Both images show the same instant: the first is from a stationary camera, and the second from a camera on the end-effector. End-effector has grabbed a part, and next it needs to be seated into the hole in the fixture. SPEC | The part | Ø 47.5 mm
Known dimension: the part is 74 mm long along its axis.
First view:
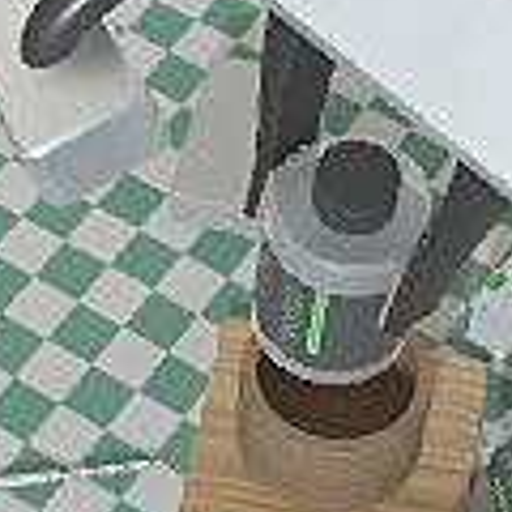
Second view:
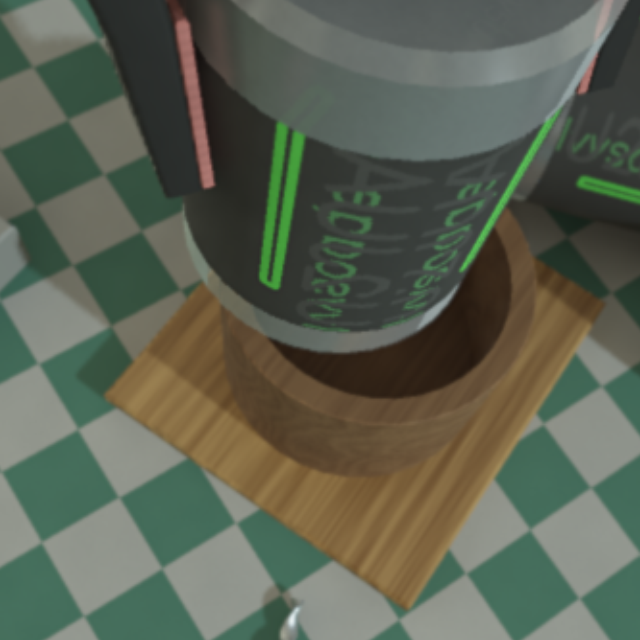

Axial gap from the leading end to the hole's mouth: 11.9 mm

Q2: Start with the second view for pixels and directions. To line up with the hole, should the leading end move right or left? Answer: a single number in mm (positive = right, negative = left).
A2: +10.8
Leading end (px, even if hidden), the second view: [328, 227]
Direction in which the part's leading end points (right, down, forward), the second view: [-0.15, 0.31, 0.94]
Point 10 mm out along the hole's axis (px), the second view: [389, 244]
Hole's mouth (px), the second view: [380, 272]
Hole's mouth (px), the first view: [337, 370]
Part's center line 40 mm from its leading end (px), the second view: [373, 44]
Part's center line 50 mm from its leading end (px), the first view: [348, 224]
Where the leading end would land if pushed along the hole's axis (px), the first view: [326, 341]
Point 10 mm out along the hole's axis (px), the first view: [339, 352]

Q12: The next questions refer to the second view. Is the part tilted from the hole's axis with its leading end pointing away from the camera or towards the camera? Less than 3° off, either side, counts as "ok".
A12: ok

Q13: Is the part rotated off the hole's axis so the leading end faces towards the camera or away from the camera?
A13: Towards
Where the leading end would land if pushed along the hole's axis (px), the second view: [321, 263]
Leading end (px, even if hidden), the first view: [329, 319]

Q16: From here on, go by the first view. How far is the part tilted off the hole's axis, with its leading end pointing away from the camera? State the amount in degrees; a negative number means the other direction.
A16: +2

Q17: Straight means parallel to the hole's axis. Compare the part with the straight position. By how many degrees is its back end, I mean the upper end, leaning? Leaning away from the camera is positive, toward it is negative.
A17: -2°
